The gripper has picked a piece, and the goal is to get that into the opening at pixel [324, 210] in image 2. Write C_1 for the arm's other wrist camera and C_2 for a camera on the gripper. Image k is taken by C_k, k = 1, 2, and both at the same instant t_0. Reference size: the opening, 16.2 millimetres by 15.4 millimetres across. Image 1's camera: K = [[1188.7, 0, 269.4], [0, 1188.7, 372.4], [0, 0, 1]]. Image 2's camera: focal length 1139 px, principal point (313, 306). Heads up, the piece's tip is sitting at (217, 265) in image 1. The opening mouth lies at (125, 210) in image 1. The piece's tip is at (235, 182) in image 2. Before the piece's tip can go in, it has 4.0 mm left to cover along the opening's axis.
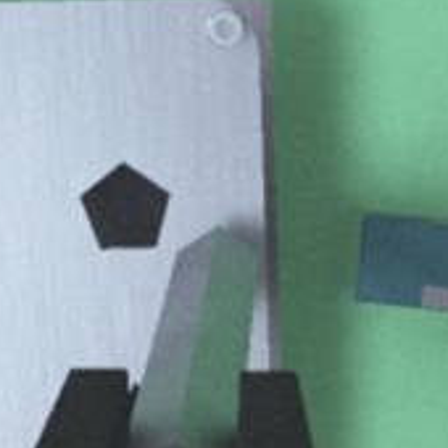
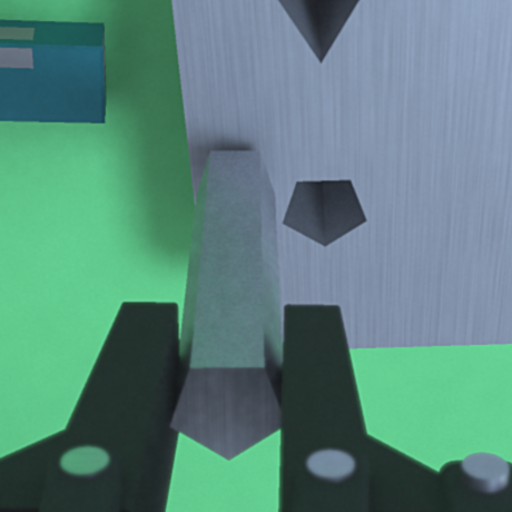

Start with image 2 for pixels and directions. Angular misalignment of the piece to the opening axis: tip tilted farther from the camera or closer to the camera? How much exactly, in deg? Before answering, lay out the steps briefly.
Tip at (235, 182)
50 mm back along its center line: (231, 312)
If it were straight, that would be at (223, 374)
The difference has a component of 56.0 px closer to the camera
At about 5.13 px/mm, that's 56.0 / 5.13 = 10.9 mm
Its rear end leans asin(10.9 / 50) = 13° that way, so its tip points farther from the camera
Final answer: farther, 13°
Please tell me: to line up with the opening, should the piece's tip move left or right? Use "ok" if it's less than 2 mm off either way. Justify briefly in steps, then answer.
Tip at (235, 182), opening at (324, 210)
Gap along the axis ≈ 4.0 mm
Pushed straight in, it lands at (236, 170)
Its miss has a component of 88.4 px left
Scale that way ≈ 5.37 px/mm
Offset = 88.4 / 5.37 = 16.5 mm
Final answer: right
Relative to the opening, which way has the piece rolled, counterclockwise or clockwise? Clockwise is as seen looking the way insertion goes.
clockwise
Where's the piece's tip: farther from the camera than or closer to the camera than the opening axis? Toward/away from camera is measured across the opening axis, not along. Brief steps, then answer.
Tip at (235, 182), opening at (324, 210)
Gap along the axis ≈ 4.0 mm
Pushed straight in, it lands at (236, 170)
Its miss has a component of 39.8 px closer to the camera
Scale that way ≈ 4.45 px/mm
Offset = 39.8 / 4.45 = 8.9 mm
Final answer: closer
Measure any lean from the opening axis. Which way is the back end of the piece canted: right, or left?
It's canted right.
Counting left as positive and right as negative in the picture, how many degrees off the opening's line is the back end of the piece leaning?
-2°
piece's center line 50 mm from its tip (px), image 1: (193, 398)
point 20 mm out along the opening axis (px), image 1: (111, 223)
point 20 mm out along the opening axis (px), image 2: (327, 277)
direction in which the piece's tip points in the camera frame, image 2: [-0.05, -0.47, 0.88]
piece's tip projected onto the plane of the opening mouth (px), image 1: (218, 262)
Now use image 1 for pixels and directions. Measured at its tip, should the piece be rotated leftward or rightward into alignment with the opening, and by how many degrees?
Leftward, 2°
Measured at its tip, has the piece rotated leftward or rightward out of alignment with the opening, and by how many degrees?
Rightward, 2°
